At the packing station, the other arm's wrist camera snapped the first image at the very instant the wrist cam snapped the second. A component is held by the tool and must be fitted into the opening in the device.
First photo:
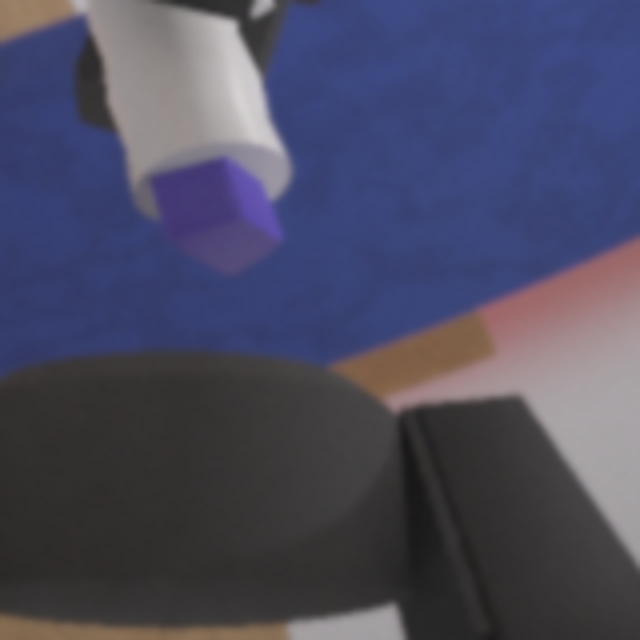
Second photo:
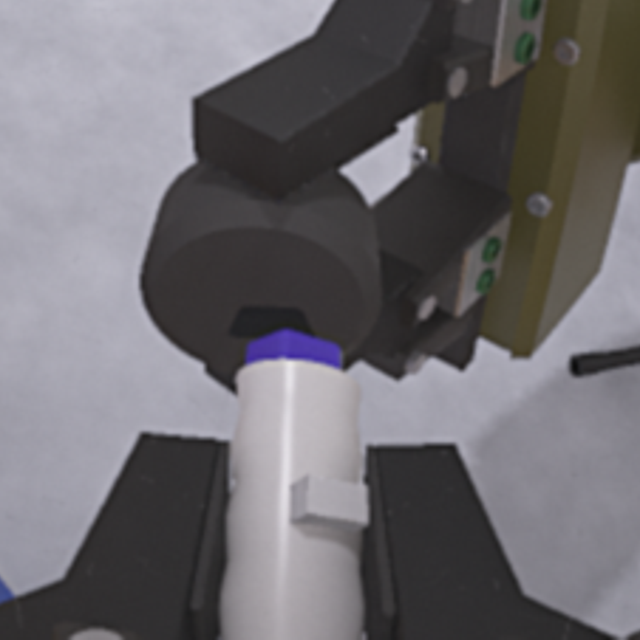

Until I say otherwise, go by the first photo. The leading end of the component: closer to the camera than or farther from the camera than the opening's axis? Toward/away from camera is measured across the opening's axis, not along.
Closer

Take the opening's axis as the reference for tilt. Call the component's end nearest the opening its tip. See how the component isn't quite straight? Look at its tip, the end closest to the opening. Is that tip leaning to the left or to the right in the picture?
Right

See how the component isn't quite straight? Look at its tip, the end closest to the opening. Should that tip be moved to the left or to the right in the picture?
Left

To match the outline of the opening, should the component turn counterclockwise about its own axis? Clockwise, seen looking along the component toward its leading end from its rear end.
Yes
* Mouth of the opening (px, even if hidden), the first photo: (139, 401)
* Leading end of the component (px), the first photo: (232, 245)
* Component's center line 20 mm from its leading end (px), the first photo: (169, 40)
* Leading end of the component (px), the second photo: (301, 348)
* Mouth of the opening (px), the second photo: (271, 323)
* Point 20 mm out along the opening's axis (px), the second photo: (262, 435)
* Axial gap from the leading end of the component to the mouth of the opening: 11.4 mm
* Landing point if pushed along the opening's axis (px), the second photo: (303, 287)
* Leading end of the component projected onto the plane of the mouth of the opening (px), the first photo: (236, 385)

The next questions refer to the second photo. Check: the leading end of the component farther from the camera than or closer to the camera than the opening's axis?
Closer

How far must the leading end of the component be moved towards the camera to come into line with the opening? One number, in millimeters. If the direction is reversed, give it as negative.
-7.0
